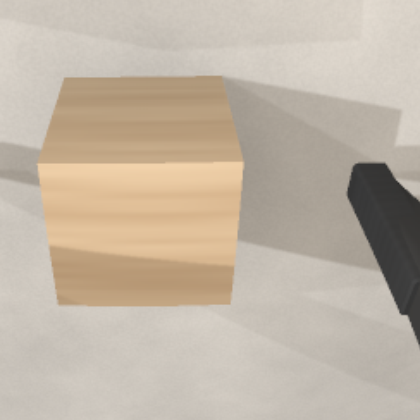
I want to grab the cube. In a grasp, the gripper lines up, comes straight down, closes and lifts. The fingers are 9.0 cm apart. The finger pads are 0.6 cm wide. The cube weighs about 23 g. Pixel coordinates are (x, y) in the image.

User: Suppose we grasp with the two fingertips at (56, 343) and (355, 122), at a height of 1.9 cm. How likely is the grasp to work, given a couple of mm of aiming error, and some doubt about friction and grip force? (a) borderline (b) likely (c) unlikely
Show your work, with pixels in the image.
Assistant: Way in: clear.
The fingers overlap it by 1.5 cm from their tips.
They meet a corner or a slope.
That's too steep for friction to hold.
Answer: c
